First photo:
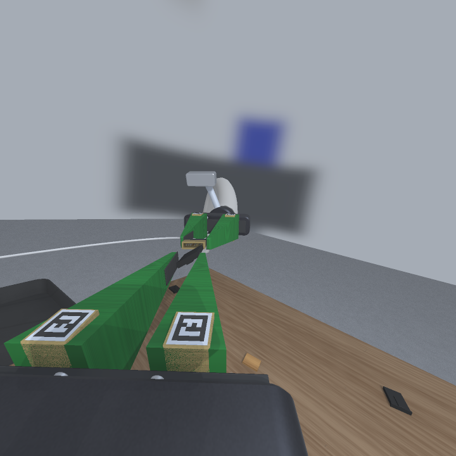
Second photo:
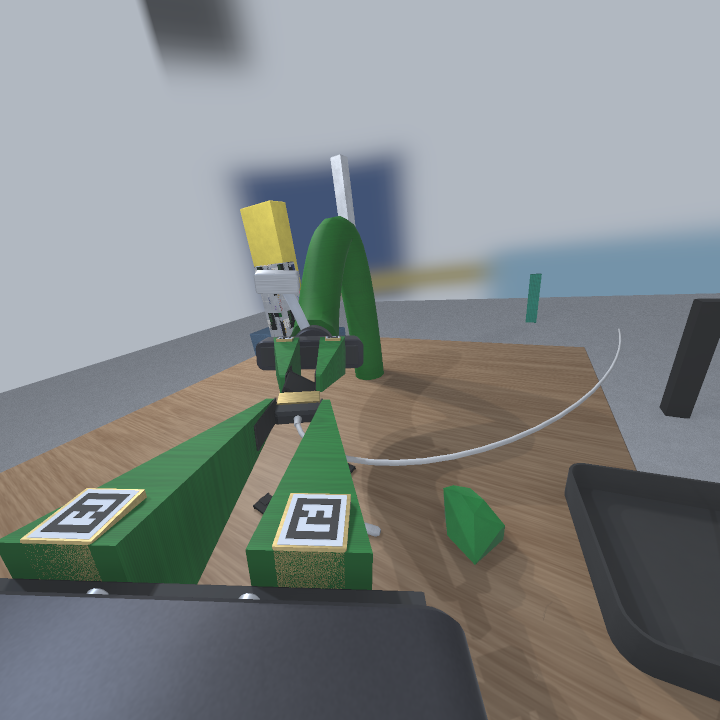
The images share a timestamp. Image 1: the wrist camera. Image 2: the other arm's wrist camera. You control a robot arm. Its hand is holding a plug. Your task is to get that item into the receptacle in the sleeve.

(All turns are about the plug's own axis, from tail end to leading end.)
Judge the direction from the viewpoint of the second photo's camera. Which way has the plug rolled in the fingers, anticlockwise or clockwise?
clockwise
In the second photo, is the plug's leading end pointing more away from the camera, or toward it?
toward
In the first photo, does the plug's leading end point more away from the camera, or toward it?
away
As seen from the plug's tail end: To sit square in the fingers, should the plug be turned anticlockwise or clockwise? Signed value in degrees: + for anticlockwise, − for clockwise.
-31
